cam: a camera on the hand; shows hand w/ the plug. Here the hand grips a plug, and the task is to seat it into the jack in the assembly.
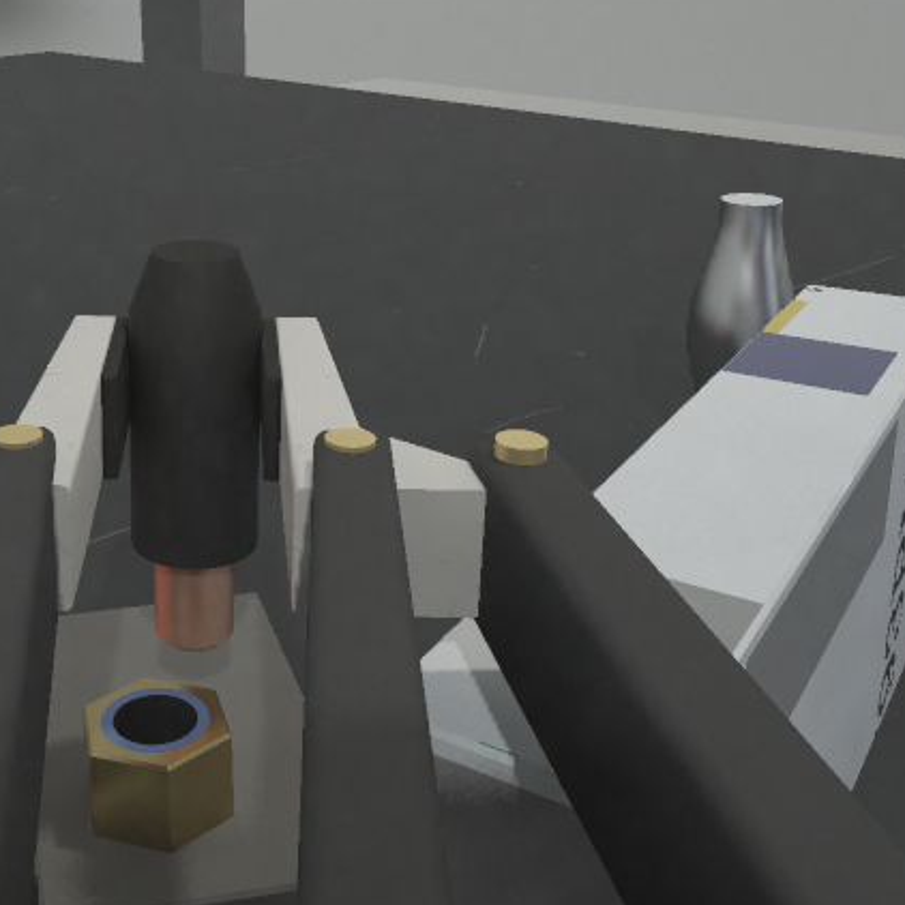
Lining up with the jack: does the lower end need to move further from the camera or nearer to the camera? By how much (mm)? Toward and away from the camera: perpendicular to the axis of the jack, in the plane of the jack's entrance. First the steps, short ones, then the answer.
Lower end at (194, 637), jack at (155, 719)
Gap along the axis ≈ 4.7 mm
Pushed straight in, it lands at (195, 669)
Its miss has a component of 47.7 px further from the camera
Scale that way ≈ 4.55 px/mm
Offset = 47.7 / 4.55 = 10.5 mm
Answer: 10.5 mm nearer
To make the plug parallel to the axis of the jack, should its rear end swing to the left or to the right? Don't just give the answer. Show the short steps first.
Lower end at (194, 637)
50 mm back along its center line: (194, 263)
If it were straight, that would be at (180, 263)
The difference has a component of 14.2 px to the right
At about 8.44 px/mm, that's 14.2 / 8.44 = 1.7 mm
Its rear end leans asin(1.7 / 50) = 2° that way, so its lower end points to the left
Answer: Left
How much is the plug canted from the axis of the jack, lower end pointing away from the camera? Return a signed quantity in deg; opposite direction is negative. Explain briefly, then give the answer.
Lower end at (194, 637)
50 mm back along its center line: (194, 263)
If it were straight, that would be at (180, 263)
The difference has a component of 0.5 px nearer to the camera
At about 2.2 px/mm, that's 0.5 / 2.2 = 0.2 mm
Its rear end leans asin(0.2 / 50) = 0° that way
Answer: 0
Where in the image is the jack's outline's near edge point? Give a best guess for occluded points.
(155, 745)
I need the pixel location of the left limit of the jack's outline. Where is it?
(112, 721)
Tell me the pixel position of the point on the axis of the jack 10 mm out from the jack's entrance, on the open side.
(151, 646)
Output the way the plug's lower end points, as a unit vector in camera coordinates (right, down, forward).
[0.00, 0.96, 0.28]
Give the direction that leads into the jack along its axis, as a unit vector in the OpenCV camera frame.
[0.03, 0.96, 0.27]
